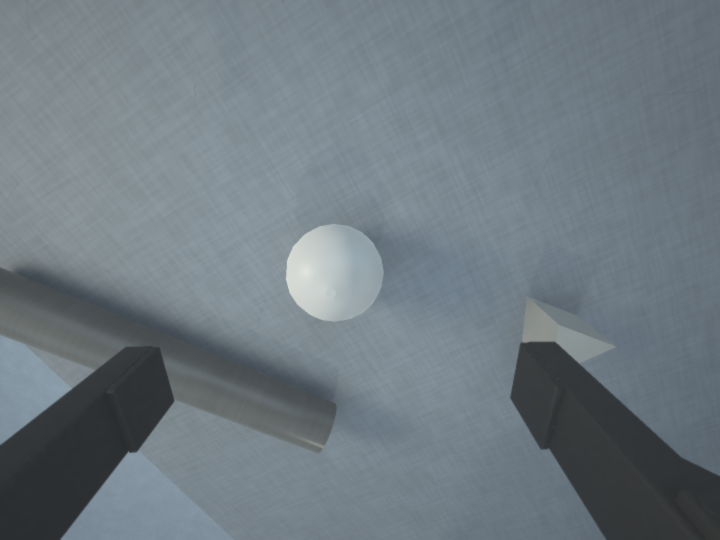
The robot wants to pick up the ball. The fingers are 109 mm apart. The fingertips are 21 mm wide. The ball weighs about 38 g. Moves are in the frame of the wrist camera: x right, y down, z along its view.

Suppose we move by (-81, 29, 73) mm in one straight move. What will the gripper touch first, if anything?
Nothing

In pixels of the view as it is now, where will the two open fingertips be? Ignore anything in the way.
(99, 383) and (299, 381)

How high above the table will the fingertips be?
39 mm
